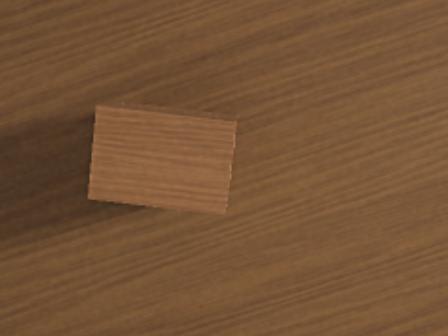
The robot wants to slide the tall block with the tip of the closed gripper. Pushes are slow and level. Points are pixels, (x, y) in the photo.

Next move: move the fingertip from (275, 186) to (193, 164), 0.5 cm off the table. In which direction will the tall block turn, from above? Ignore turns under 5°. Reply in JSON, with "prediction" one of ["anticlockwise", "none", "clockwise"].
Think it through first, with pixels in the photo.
In the photo, it goes mostly left.
The center of mass is at (171, 152). Projected to the push's height, it's at (178, 146).
The push's line passes below the center of mass.
Pushing left, below the center of mass, turns it clockwise.
Answer: {"prediction": "clockwise"}
